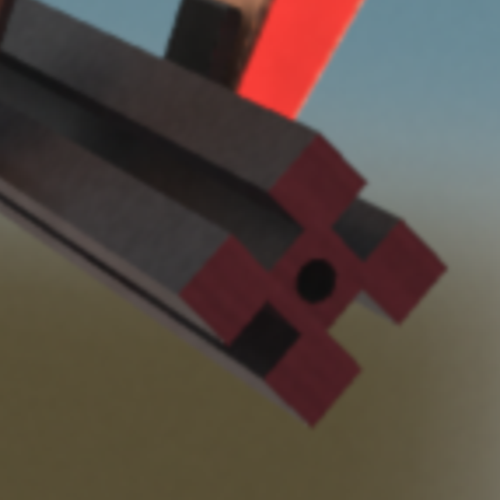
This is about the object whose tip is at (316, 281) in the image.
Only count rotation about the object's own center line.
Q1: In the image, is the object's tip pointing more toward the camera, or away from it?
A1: toward
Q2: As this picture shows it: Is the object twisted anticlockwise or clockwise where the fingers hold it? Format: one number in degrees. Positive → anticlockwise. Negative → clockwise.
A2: -27
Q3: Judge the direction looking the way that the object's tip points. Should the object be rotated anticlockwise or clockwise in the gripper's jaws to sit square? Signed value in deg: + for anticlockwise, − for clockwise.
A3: -27
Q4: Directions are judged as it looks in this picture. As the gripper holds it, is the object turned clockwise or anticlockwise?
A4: clockwise
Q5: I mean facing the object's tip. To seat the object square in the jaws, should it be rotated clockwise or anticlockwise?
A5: anticlockwise
